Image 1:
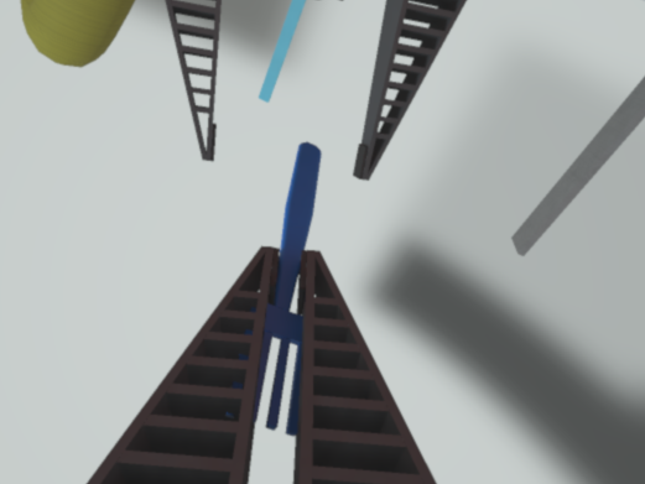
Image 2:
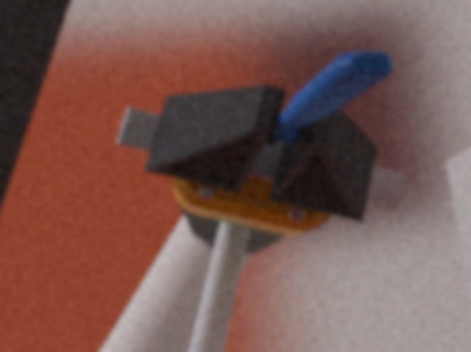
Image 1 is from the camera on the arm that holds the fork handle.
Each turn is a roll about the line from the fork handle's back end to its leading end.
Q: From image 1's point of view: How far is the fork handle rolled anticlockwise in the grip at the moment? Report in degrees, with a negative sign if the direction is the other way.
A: -18
